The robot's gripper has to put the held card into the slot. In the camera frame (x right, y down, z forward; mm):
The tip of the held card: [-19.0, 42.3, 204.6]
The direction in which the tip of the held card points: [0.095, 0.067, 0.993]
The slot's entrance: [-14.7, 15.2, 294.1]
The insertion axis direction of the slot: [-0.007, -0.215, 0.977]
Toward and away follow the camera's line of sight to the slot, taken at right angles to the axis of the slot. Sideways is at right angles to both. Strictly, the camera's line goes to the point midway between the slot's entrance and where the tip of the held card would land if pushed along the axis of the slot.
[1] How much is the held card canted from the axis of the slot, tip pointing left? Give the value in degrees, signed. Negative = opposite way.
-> -8.7
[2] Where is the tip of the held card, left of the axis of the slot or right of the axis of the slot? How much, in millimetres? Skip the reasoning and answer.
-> left, 3.5 mm
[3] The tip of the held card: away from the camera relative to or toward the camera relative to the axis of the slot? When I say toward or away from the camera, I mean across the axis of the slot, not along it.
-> away
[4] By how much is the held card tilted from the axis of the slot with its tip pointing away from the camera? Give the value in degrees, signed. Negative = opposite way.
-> 15.0
